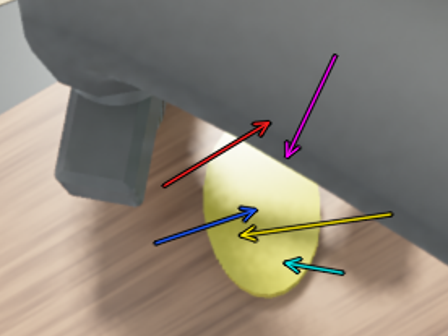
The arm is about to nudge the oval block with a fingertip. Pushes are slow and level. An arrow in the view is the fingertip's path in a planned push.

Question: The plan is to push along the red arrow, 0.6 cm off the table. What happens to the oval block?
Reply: It slides, and turns clockwise by about 35° (seen from above).
